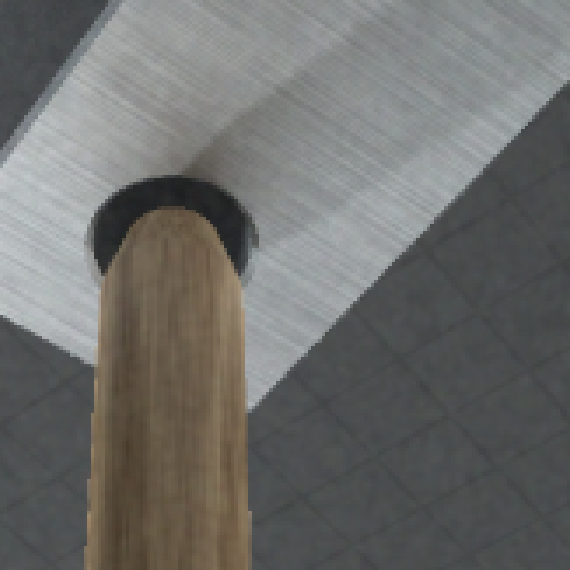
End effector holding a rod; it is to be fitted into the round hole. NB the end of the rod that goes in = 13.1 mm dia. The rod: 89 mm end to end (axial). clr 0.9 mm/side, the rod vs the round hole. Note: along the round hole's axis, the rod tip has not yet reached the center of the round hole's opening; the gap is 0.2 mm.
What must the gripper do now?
It's lined up and straight, so push it straight in.

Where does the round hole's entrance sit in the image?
(172, 250)

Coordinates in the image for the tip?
(172, 248)

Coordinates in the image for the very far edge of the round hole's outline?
(171, 314)

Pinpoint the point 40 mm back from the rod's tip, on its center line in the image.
(168, 549)

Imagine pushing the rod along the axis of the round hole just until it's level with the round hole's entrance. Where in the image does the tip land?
(172, 247)

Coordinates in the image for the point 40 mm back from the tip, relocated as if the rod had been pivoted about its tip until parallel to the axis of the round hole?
(168, 549)

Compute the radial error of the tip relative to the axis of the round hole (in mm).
0.3 mm
